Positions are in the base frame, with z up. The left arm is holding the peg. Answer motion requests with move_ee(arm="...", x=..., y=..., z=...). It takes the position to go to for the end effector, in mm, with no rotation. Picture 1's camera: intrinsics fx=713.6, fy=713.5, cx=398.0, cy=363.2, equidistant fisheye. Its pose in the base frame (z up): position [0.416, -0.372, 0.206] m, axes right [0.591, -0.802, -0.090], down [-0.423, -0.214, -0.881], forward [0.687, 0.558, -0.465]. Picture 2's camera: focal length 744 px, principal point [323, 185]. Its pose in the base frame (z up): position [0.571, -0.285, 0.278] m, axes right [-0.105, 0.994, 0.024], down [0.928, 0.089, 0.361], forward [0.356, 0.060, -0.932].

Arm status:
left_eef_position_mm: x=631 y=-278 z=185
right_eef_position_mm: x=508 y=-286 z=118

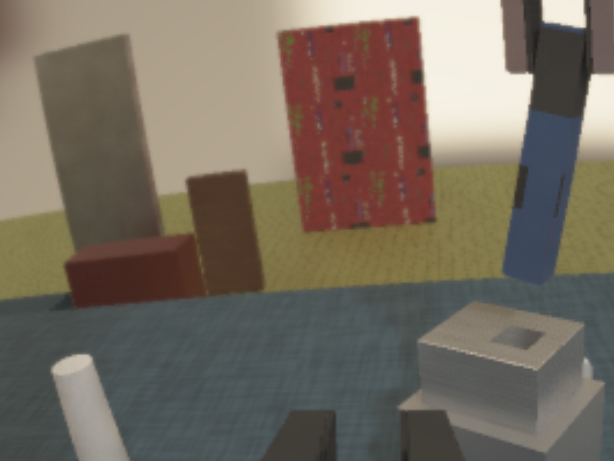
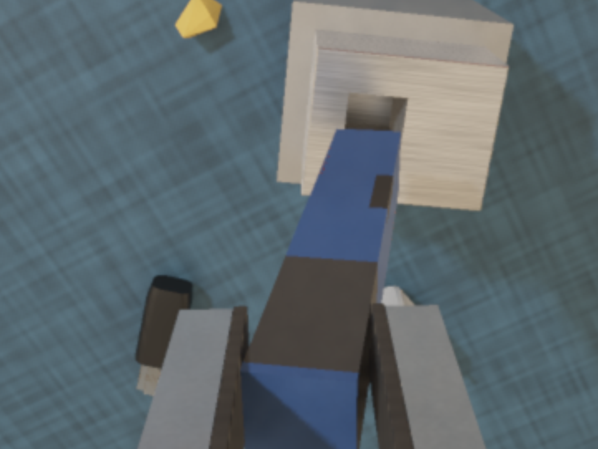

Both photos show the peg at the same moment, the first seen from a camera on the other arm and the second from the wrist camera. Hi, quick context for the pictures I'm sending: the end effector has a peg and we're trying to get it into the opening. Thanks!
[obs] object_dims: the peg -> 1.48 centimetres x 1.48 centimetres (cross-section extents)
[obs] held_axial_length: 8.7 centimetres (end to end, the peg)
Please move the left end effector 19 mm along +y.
move_ee(arm="left", x=631, y=-259, z=185)
